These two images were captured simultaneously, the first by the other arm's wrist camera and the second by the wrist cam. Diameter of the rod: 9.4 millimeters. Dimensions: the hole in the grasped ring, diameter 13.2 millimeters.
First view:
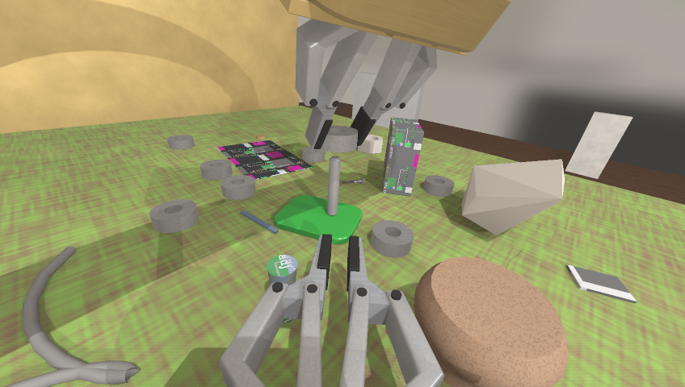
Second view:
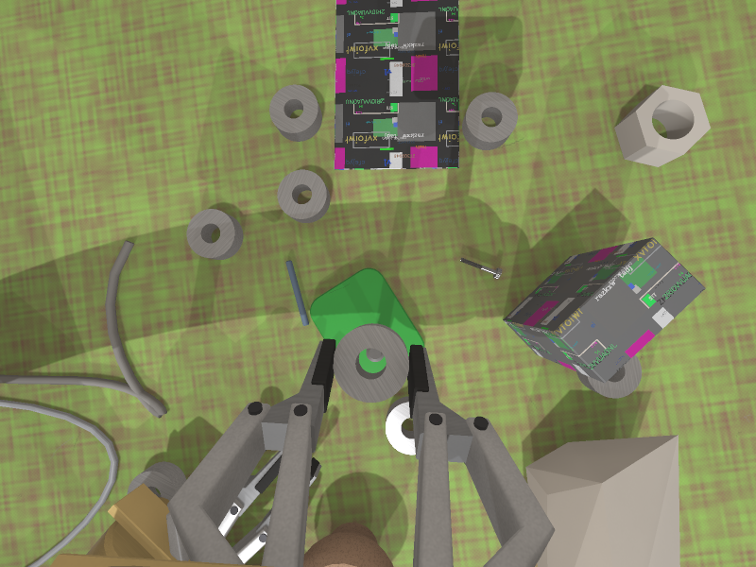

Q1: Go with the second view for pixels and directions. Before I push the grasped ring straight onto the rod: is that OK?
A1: Yes. It's lined up and straight, so slide it straight on.
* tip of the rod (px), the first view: (335, 157)
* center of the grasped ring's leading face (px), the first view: (336, 146)
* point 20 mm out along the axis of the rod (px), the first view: (336, 132)
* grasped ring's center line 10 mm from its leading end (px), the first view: (336, 133)
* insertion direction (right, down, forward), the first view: [-0.07, 0.89, 0.46]
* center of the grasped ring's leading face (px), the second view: (373, 358)
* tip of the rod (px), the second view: (375, 353)
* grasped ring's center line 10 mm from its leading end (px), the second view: (371, 362)
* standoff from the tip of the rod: 10 mm
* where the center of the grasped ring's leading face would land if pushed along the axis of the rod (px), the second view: (374, 355)
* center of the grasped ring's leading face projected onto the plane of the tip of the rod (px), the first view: (335, 157)
